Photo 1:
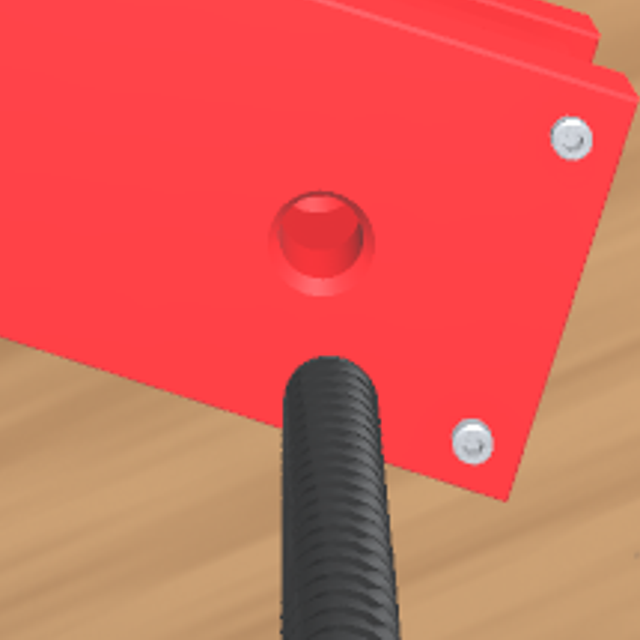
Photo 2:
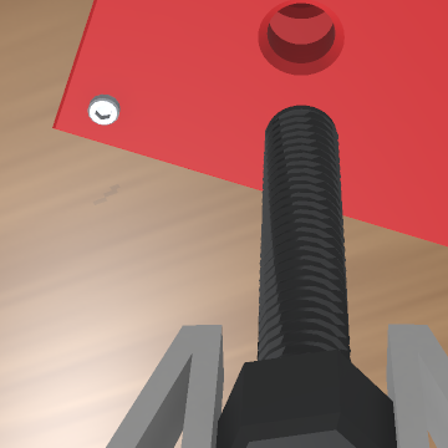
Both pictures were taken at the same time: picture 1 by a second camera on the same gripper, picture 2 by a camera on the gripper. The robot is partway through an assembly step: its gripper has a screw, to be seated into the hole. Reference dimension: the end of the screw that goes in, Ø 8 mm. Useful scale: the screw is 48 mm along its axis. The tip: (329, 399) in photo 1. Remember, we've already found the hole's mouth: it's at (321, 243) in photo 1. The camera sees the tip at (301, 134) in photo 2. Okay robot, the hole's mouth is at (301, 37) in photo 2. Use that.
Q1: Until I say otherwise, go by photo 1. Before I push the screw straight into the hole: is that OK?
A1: Yes. It's lined up and straight, so push it straight in.

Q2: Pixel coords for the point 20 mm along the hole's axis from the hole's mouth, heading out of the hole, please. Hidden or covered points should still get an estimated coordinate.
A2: (328, 375)

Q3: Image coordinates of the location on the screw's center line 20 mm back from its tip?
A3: (339, 599)

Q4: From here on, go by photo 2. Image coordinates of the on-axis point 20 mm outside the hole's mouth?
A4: (301, 123)

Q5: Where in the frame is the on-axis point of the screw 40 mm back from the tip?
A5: (304, 408)

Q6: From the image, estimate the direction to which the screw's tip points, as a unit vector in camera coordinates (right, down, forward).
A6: [-0.01, -0.43, 0.90]

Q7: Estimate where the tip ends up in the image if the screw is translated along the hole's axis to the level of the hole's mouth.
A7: (301, 36)

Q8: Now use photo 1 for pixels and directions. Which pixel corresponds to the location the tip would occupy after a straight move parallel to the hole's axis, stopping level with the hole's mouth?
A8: (321, 245)
